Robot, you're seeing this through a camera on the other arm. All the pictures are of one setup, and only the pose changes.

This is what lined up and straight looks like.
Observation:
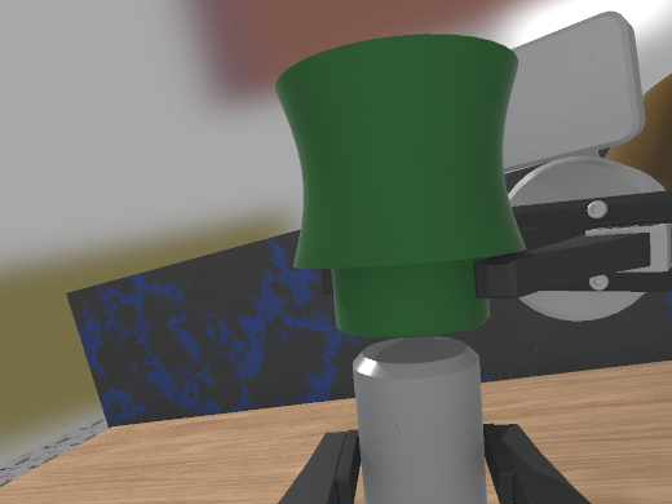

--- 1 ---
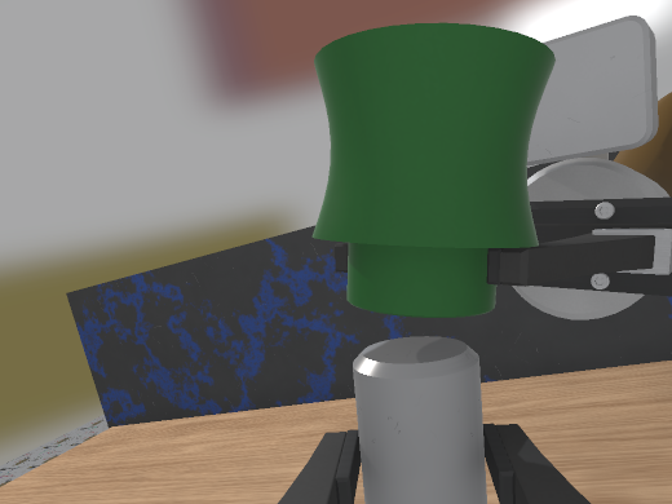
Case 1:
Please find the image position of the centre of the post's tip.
[414, 348]
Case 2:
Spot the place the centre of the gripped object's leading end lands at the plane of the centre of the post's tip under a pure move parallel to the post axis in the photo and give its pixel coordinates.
[422, 343]
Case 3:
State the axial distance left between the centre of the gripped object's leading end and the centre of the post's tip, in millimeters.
8

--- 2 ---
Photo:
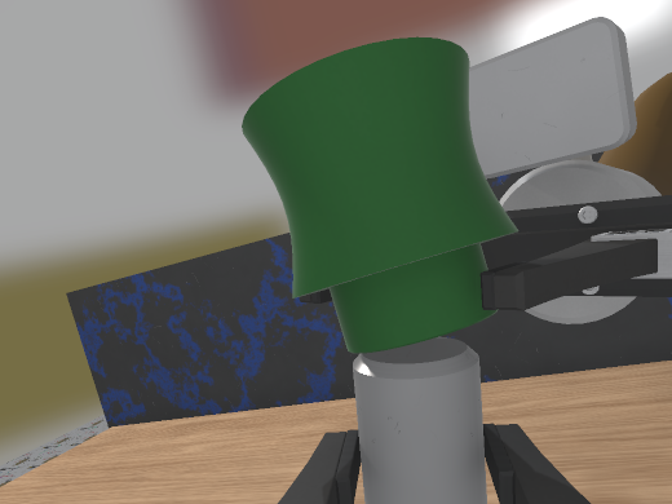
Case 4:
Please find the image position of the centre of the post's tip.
[414, 348]
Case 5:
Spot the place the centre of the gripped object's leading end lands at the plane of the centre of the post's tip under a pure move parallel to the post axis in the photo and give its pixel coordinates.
[423, 350]
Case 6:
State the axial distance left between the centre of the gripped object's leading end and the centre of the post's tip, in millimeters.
4

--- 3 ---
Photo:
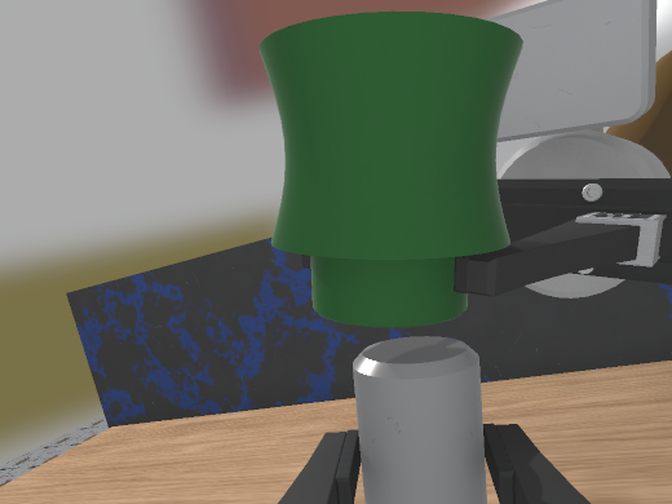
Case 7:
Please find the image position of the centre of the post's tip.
[414, 348]
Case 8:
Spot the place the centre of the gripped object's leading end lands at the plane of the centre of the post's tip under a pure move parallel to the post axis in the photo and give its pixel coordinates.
[393, 350]
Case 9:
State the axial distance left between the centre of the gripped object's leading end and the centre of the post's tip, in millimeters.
9

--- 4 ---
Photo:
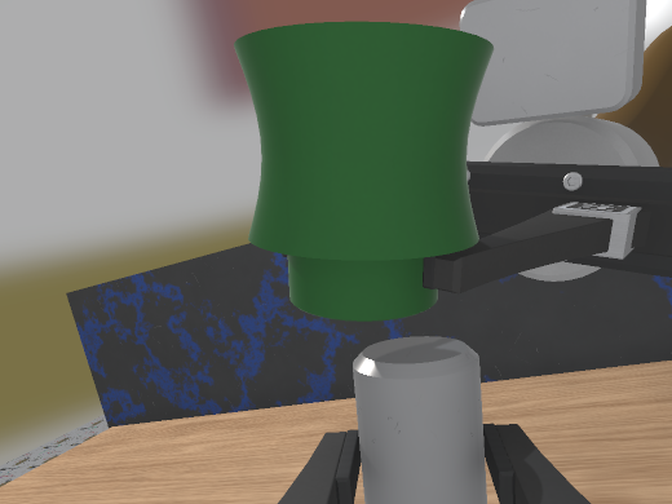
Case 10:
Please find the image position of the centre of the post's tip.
[414, 348]
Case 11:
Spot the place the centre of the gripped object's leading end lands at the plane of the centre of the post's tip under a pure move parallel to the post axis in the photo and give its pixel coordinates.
[368, 348]
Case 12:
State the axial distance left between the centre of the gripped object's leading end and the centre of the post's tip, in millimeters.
10

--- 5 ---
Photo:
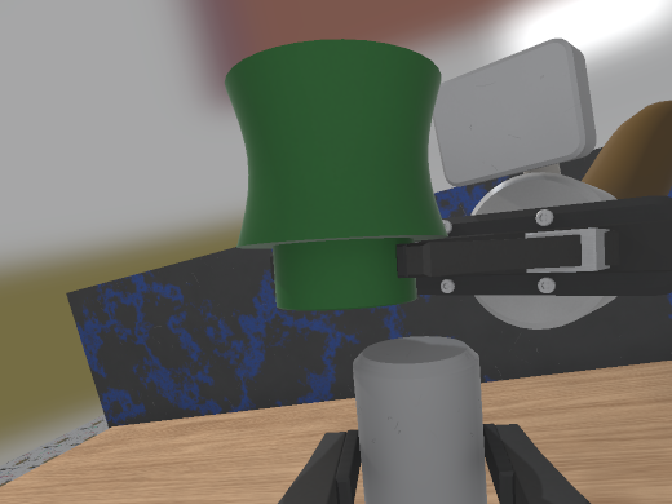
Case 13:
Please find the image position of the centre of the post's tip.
[414, 348]
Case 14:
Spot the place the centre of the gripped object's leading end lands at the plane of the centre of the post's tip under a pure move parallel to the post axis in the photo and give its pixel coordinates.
[351, 344]
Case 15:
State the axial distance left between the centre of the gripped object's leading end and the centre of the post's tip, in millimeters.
9
